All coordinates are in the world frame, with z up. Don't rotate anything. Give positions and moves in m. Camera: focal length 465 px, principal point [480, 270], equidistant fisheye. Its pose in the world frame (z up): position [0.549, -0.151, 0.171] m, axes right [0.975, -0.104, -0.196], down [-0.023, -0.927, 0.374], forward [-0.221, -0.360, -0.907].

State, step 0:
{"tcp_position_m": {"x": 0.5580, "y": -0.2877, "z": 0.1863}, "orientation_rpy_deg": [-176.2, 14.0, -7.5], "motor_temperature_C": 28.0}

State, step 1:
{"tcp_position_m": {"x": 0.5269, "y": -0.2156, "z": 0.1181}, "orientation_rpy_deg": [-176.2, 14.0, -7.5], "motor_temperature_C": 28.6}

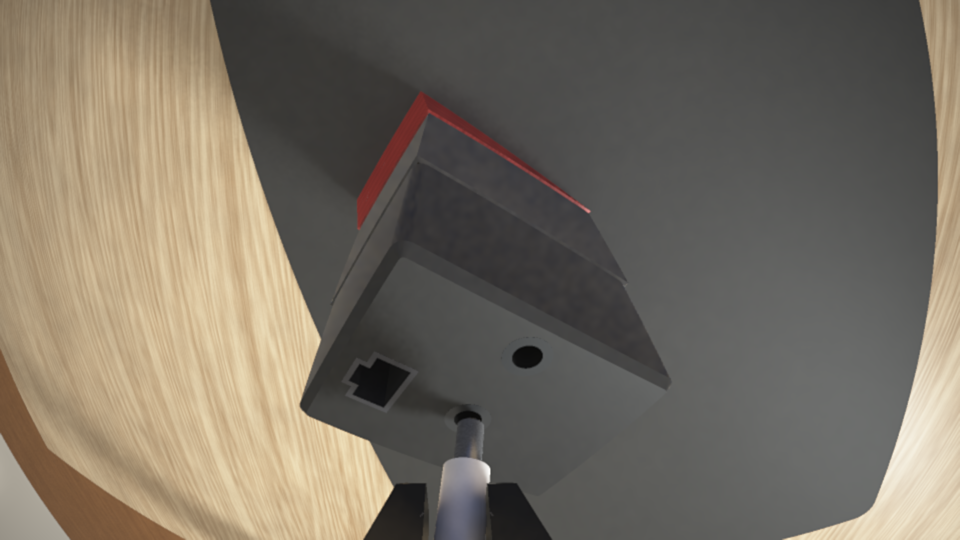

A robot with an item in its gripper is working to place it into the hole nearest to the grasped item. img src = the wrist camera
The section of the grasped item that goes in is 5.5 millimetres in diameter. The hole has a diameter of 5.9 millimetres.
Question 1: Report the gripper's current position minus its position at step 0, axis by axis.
{"x": -0.0311, "y": 0.0721, "z": -0.0682}
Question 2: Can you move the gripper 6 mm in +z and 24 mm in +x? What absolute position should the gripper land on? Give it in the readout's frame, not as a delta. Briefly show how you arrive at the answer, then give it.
Now at {"x": 0.5269, "y": -0.2156, "z": 0.1181}
Move by {"x": 0.0240, "y": 0.0000, "z": 0.0060}
x: 0.5269 + 0.0240 = 0.5509
y: -0.2156 + 0.0000 = -0.2156
z: 0.1181 + 0.0060 = 0.1241
=> {"x": 0.5509, "y": -0.2156, "z": 0.1241}
